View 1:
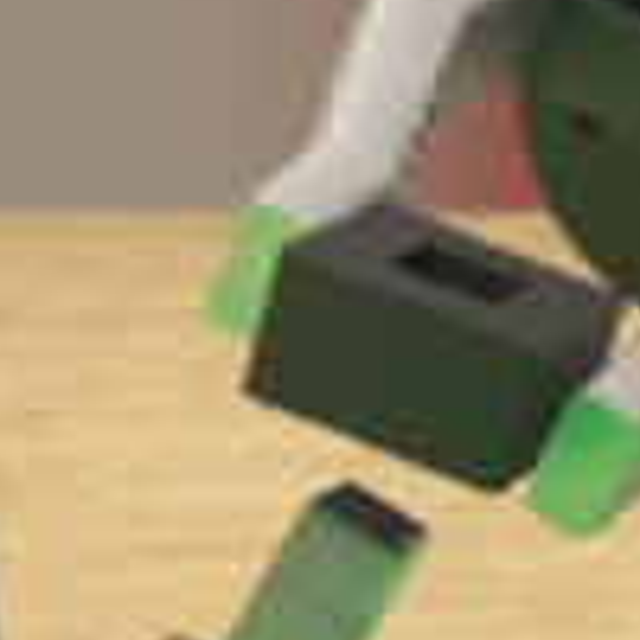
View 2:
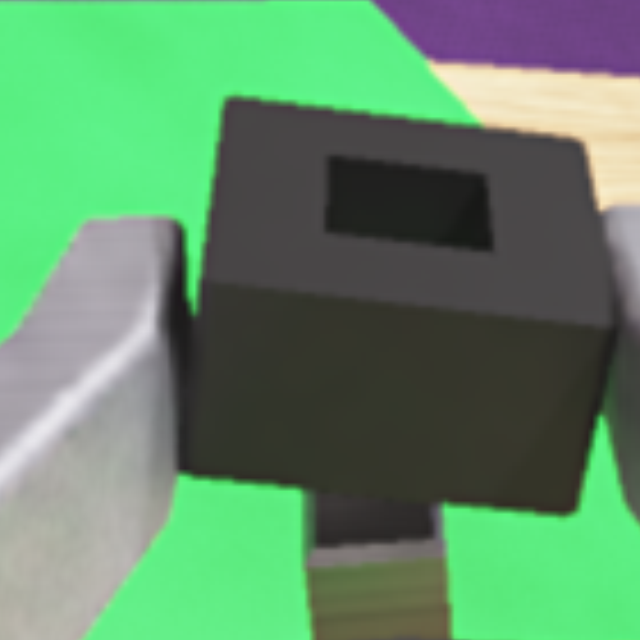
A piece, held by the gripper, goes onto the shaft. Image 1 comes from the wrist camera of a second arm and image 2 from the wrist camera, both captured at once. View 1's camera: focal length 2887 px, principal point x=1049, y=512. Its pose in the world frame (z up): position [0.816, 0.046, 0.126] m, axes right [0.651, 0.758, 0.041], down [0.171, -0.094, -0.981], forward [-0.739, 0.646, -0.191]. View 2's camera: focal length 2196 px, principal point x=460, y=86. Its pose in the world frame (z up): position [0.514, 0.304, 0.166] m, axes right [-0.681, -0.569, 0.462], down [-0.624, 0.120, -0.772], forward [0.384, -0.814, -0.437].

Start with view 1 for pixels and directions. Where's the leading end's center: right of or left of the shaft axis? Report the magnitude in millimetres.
1.1 mm left
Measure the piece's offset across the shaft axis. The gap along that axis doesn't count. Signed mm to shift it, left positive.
-1.1 mm
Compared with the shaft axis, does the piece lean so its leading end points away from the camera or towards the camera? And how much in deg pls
4° away
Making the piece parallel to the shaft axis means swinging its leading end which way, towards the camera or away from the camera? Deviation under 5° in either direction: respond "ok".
ok
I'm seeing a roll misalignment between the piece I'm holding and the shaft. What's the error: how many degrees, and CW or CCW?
2° CW
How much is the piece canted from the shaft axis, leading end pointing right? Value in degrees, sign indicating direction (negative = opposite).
13
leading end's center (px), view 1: x=419, y=414
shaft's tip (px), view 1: x=375, y=510
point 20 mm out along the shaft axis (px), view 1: x=475, y=342
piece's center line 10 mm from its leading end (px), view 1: x=447, y=321
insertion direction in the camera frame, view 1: [-0.54, 0.82, 0.20]
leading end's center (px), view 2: x=377, y=387
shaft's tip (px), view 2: x=372, y=503
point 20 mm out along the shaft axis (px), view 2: x=352, y=285
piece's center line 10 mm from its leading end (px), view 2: x=398, y=266
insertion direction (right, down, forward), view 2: [0.05, 0.85, 0.53]
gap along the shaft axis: 10.8 mm
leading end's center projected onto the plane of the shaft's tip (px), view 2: x=387, y=502
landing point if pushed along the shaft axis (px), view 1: x=365, y=504
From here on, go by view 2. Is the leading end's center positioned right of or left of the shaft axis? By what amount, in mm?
1.1 mm right
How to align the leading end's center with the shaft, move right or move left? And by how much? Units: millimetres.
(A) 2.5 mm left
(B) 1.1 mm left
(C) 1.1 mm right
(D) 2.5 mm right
B
